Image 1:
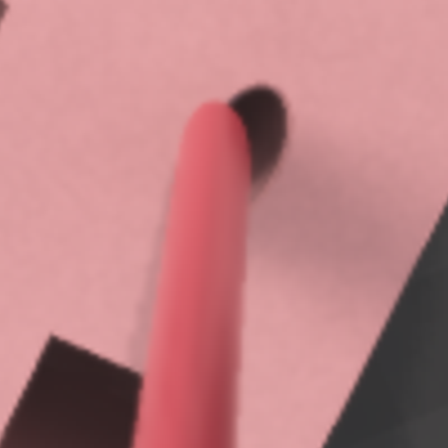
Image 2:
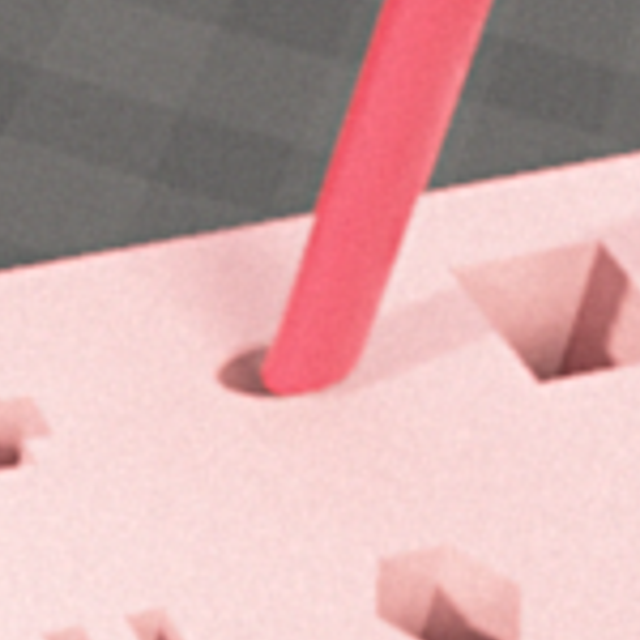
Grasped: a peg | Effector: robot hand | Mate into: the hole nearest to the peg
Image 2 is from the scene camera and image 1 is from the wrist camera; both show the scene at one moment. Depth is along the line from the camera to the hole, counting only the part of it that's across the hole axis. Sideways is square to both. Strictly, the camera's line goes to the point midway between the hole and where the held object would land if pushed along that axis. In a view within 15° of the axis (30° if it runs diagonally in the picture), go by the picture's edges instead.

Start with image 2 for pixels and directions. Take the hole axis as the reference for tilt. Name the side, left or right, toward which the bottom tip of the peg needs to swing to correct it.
right
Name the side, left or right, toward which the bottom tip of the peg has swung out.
left
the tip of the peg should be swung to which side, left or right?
right
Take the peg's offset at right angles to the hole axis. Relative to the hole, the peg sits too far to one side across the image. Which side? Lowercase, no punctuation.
right
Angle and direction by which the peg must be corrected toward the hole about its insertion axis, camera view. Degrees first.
24° clockwise
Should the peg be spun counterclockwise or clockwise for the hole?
Clockwise
